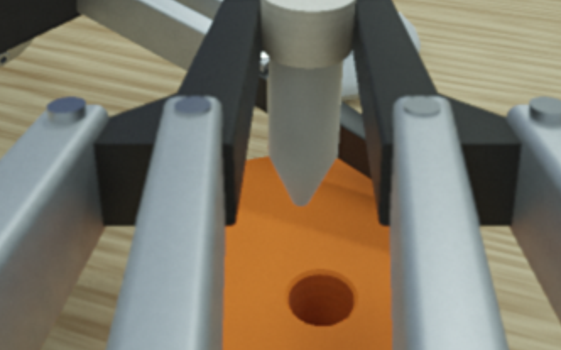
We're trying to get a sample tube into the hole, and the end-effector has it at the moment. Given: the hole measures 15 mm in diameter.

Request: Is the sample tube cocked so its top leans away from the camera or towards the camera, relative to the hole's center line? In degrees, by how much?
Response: 2° away
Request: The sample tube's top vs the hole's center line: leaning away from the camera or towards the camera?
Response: away
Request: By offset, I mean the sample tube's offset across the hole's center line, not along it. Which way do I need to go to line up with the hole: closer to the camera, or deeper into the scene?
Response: Closer to the camera.
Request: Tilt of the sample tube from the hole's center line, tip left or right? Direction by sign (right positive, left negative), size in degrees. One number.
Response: -1
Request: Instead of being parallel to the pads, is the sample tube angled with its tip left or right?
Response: left
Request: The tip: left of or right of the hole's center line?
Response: left
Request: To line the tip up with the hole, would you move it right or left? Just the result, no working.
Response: right
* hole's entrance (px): (321, 296)
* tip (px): (300, 200)
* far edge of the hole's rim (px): (321, 271)
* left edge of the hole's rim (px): (288, 296)
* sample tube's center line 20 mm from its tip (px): (303, 120)
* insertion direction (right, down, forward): [-0.01, 0.88, 0.47]
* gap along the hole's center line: 25.5 mm
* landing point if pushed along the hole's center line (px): (300, 287)
